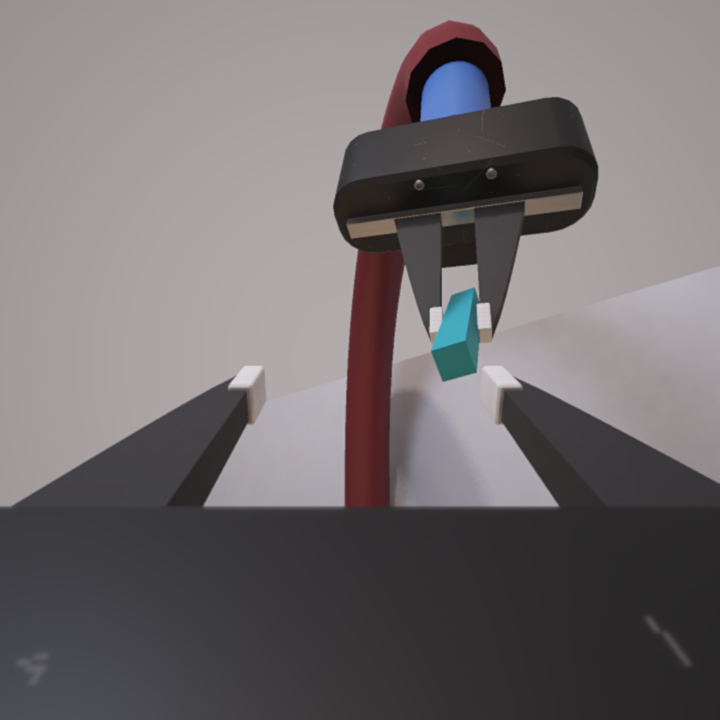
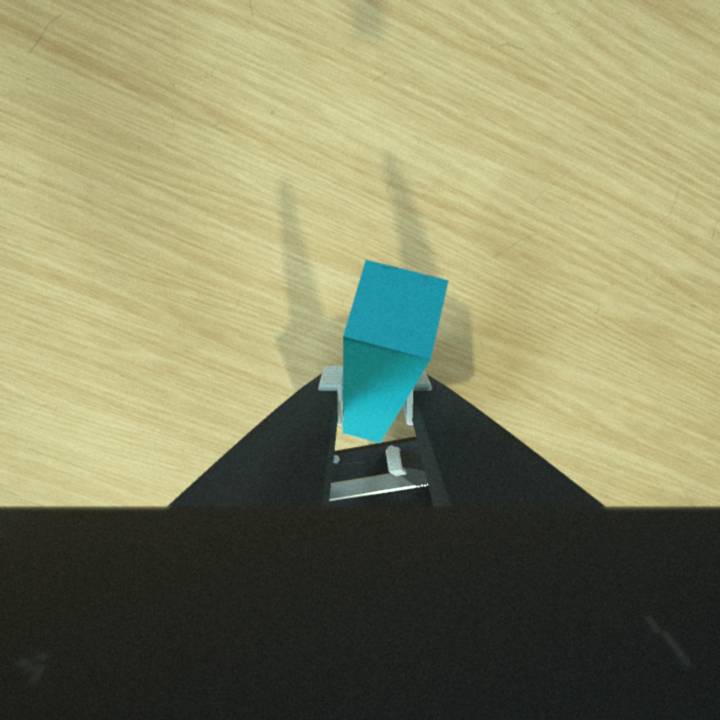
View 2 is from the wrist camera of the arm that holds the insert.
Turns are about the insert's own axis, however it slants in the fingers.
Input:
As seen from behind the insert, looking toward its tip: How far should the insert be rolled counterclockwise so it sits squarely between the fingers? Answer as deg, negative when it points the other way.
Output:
+14.8

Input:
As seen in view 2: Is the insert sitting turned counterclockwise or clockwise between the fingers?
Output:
clockwise

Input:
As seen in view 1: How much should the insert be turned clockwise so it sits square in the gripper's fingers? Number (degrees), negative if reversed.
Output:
+14.8

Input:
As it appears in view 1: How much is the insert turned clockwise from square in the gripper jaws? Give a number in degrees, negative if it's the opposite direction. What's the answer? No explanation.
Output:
-14.8
